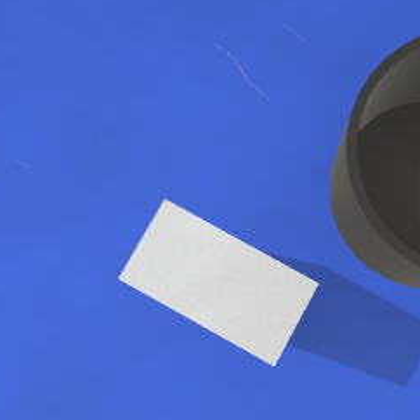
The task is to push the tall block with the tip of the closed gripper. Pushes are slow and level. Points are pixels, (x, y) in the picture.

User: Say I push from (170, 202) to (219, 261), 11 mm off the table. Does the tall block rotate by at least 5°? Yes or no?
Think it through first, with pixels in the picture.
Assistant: In the picture, it goes mostly down.
The center of mass is at (235, 287). Projected to the push's height, it's at (243, 290).
The push's line passes through the center of mass.
Pushing down, through the center of mass, slides it with almost no turn.
Answer: No
